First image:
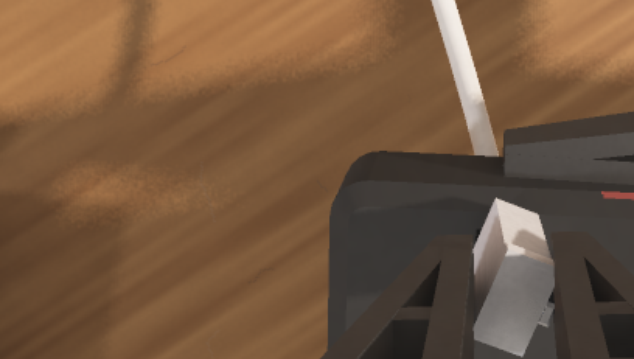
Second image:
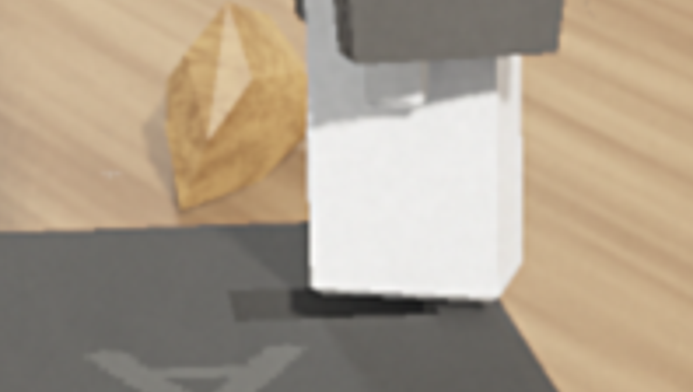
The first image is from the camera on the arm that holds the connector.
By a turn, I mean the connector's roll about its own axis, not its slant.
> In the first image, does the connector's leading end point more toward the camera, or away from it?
away
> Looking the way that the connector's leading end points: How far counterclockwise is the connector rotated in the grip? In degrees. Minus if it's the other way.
-25
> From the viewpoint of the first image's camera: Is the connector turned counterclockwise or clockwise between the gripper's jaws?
clockwise
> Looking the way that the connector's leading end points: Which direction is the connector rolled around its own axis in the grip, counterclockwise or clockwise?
clockwise
